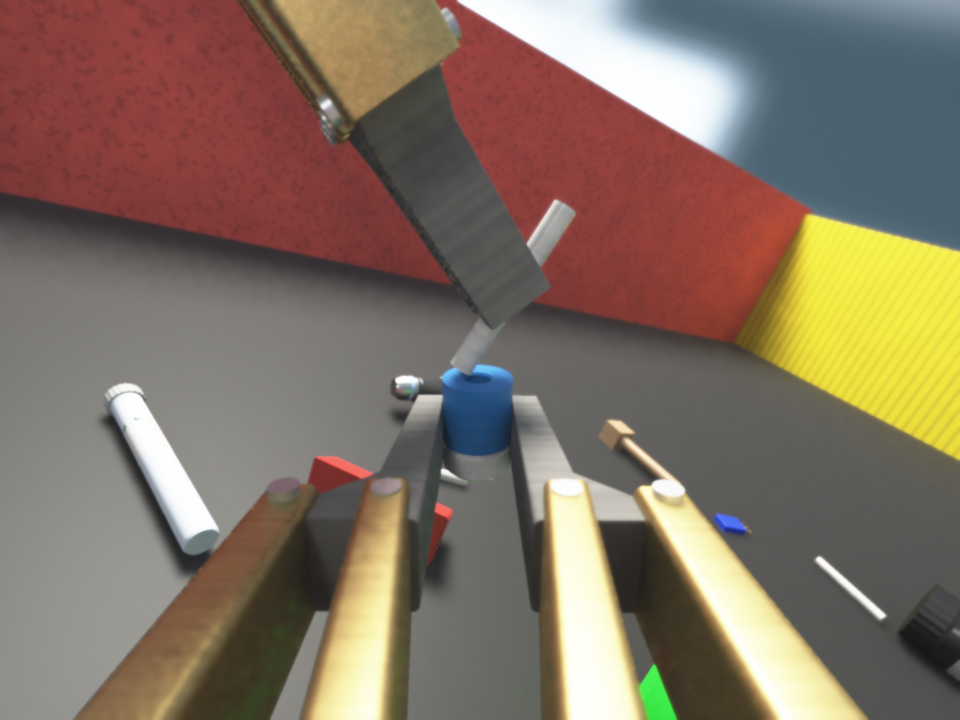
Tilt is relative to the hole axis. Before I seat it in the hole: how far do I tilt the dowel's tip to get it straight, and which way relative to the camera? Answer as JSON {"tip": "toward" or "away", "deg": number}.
{"tip": "away", "deg": 8}
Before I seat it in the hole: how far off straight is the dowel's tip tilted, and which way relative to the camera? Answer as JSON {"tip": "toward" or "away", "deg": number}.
{"tip": "toward", "deg": 8}
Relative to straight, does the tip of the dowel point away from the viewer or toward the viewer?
toward
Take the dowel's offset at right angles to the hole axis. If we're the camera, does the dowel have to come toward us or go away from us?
toward us
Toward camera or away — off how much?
2 mm away from the camera.
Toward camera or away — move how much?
2 mm toward the camera.
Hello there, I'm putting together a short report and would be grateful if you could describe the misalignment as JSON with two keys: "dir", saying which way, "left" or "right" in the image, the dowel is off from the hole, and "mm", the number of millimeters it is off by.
{"dir": "left", "mm": 4}
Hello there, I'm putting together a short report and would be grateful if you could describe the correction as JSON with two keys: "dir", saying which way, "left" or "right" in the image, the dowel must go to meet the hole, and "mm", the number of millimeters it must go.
{"dir": "right", "mm": 4}
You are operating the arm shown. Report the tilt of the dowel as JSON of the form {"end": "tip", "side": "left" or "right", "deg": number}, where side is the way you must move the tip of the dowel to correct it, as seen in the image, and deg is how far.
{"end": "tip", "side": "right", "deg": 32}
